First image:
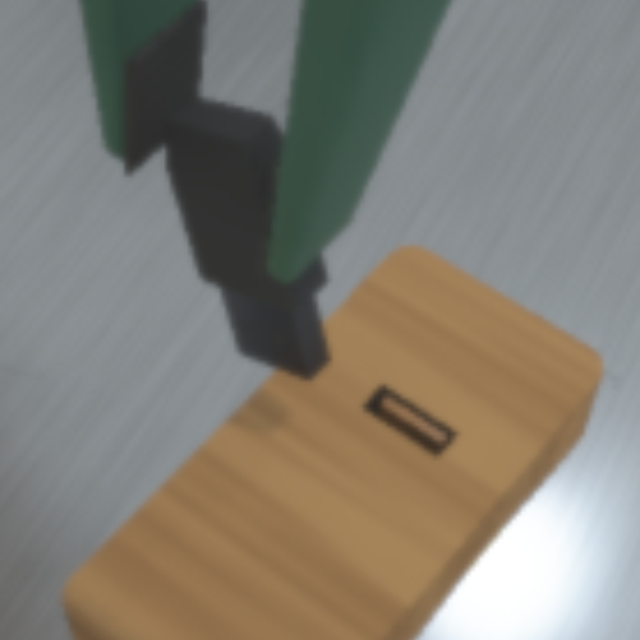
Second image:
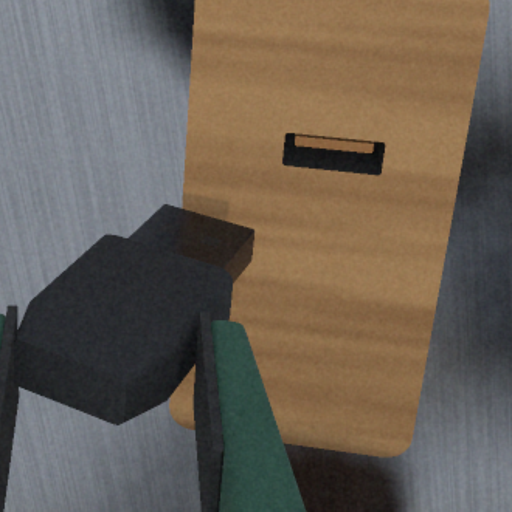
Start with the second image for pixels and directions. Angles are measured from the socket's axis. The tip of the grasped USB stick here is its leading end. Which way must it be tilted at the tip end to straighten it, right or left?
left
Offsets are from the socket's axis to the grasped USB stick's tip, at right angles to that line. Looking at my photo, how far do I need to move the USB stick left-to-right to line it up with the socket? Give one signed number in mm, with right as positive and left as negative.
+15 mm
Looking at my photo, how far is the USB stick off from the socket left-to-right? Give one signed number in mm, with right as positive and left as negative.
-15 mm
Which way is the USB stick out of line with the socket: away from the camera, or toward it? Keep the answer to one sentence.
It is out of line away from the camera.
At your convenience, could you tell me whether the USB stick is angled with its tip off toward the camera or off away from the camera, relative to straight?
Away
